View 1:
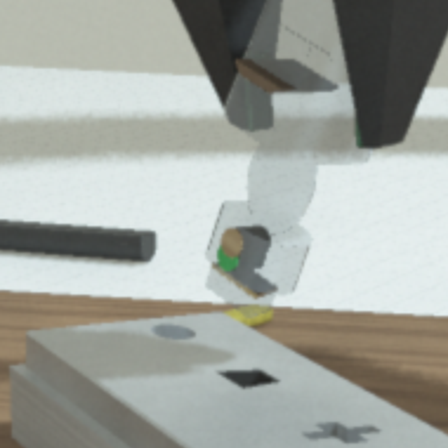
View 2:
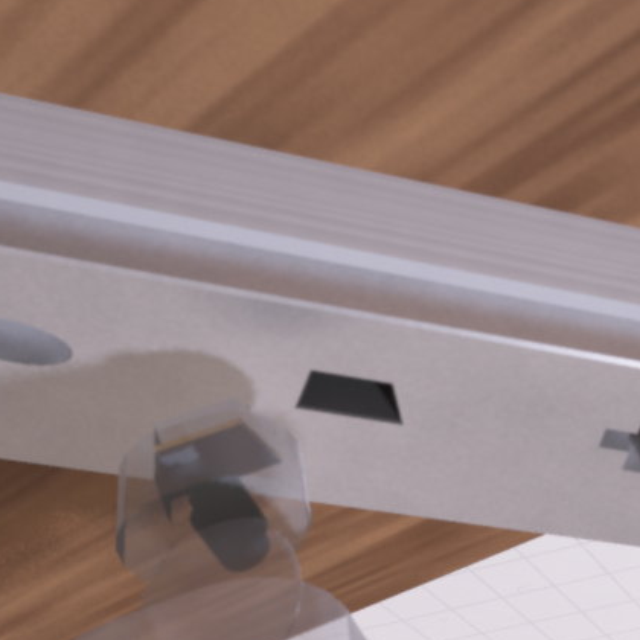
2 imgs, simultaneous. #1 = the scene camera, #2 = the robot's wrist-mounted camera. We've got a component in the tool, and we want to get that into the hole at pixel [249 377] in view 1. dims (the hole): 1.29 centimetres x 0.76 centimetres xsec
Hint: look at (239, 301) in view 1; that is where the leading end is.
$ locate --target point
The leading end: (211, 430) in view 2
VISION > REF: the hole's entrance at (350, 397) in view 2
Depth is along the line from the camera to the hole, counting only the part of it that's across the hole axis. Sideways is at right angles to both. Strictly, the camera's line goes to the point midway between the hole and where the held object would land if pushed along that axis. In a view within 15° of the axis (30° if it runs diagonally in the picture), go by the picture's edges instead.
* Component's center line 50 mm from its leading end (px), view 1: (323, 56)
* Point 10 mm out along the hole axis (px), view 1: (249, 323)
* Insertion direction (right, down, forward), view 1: [0.03, 0.99, 0.16]
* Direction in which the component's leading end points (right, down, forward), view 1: [-0.27, 0.89, 0.36]
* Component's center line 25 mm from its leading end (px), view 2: (219, 597)
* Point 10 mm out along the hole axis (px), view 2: (335, 460)
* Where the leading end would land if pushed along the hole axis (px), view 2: (235, 358)
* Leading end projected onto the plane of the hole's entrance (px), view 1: (240, 358)
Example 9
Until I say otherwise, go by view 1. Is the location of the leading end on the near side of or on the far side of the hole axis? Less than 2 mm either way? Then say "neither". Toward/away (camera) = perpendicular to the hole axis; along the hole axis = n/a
Far side
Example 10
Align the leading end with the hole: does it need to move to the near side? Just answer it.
Yes
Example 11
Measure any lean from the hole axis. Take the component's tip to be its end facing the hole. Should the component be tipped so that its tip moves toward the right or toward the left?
Its tip should move toward the right.
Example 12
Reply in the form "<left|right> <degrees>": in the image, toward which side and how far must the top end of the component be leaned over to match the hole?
left 18
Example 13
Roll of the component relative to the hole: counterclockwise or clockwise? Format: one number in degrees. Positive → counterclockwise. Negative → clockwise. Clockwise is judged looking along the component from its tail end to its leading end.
+22
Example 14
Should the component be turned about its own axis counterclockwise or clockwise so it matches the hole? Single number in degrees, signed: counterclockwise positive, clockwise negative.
-22
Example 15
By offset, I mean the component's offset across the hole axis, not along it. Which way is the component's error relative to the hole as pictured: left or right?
Left
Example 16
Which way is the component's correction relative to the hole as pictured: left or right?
Right
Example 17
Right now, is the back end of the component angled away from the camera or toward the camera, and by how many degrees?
Toward the camera, 11 degrees
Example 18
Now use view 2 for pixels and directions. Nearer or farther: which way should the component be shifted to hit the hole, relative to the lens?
Farther
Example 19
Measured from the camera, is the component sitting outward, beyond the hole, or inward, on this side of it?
Inward
